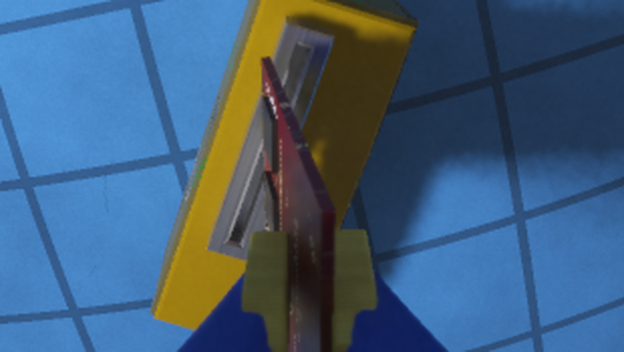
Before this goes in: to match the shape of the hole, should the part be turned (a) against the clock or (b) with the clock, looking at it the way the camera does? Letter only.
b
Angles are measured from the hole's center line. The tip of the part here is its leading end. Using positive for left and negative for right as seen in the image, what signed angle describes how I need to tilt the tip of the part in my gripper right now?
-7°
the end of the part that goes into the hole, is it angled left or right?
left
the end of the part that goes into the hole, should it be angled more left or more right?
right
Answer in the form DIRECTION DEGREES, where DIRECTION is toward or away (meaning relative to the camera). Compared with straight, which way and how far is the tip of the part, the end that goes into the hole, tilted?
toward 5
